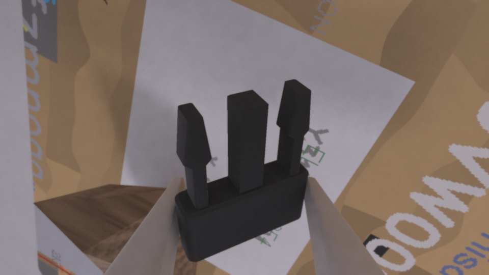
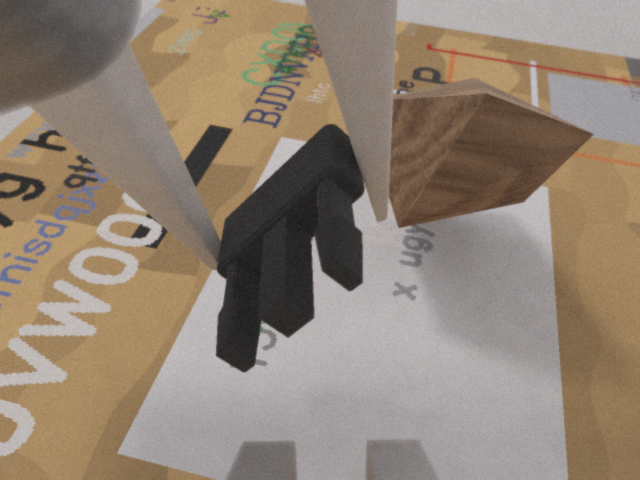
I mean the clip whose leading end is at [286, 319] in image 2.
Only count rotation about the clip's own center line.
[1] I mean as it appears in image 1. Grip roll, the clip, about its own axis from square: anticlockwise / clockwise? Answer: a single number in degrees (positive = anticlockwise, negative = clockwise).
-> 27

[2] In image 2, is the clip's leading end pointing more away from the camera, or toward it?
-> Toward

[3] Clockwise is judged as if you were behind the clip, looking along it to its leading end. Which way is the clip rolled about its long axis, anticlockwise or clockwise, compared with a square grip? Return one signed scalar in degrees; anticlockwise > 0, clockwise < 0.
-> -27

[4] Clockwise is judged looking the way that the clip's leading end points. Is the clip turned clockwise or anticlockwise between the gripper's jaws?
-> Clockwise
